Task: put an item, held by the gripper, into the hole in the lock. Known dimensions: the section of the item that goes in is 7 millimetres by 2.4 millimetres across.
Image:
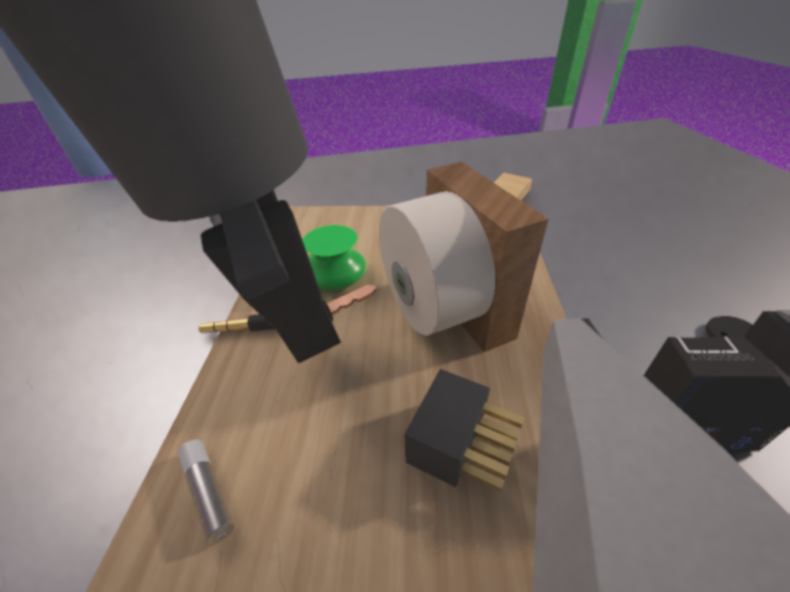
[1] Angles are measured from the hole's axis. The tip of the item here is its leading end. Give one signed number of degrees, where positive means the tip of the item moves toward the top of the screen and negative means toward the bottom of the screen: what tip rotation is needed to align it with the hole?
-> -7

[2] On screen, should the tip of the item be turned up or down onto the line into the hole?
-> down

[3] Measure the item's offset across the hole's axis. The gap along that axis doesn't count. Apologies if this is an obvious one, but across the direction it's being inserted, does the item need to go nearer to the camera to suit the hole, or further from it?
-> further

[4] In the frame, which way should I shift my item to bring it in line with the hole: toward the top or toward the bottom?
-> bottom
